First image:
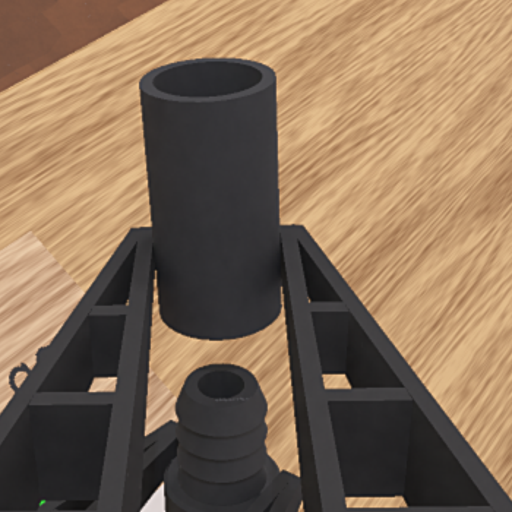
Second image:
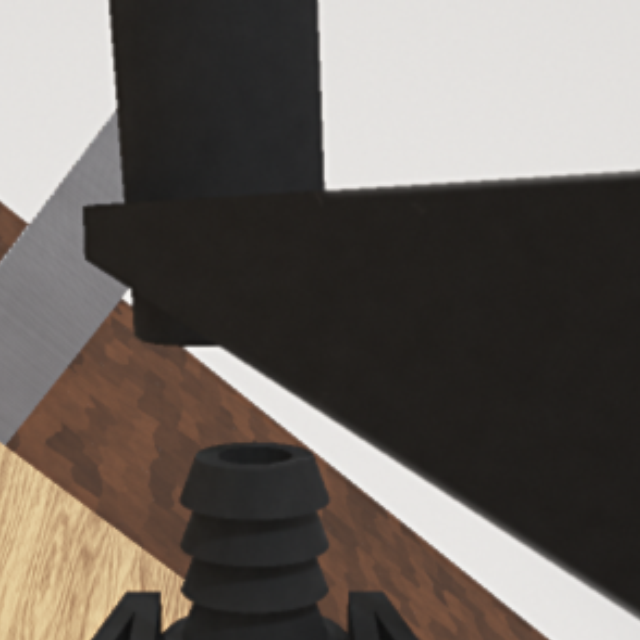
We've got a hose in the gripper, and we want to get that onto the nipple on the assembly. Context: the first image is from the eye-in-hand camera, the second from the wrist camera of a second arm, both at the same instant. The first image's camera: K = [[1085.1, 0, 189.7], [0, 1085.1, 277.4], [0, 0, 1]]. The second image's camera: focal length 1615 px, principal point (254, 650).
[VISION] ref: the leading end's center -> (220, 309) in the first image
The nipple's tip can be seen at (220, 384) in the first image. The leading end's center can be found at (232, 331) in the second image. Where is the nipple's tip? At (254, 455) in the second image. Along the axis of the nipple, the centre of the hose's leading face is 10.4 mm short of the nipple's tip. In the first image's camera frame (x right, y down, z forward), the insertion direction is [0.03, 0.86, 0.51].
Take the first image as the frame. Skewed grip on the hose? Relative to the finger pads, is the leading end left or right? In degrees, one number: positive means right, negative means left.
+2
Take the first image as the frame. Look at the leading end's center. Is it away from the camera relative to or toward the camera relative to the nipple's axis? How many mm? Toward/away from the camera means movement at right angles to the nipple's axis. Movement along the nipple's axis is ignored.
away, 3.6 mm
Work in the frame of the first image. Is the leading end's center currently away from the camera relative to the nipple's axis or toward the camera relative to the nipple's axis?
away
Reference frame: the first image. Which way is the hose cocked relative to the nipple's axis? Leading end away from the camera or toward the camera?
toward
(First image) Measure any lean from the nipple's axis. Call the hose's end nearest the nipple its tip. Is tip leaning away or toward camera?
toward
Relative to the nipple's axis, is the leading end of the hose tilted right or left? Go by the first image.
right
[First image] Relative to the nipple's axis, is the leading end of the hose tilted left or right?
right
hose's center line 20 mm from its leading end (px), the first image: (213, 177)
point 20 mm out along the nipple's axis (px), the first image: (219, 262)
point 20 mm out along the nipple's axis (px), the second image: (254, 222)
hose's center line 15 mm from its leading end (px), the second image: (221, 152)
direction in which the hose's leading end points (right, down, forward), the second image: [0.05, 0.94, 0.34]
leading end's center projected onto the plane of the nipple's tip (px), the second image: (232, 447)
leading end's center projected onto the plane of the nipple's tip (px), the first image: (221, 369)
